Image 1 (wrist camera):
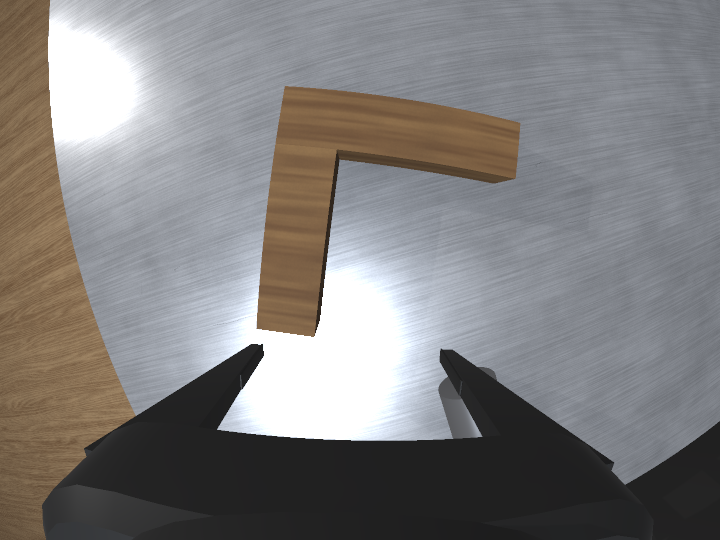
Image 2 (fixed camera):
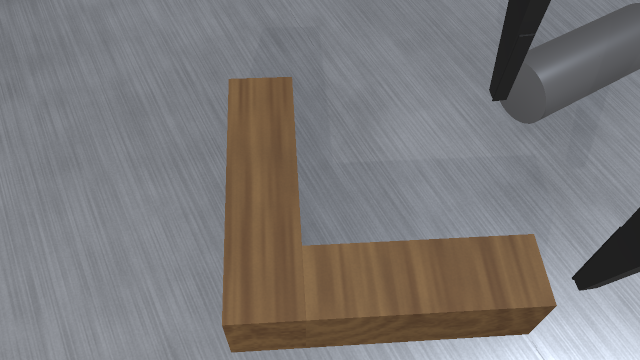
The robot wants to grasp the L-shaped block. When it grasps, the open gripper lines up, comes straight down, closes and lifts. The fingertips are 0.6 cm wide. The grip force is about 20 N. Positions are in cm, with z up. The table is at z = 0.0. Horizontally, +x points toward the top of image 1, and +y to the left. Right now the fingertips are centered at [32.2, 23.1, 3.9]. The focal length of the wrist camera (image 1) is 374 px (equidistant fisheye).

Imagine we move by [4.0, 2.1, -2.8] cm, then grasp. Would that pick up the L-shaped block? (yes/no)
yes

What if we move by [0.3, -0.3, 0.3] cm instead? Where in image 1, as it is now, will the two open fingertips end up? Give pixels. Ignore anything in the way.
[267, 345] and [447, 350]

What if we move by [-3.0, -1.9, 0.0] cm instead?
[306, 408] and [471, 408]
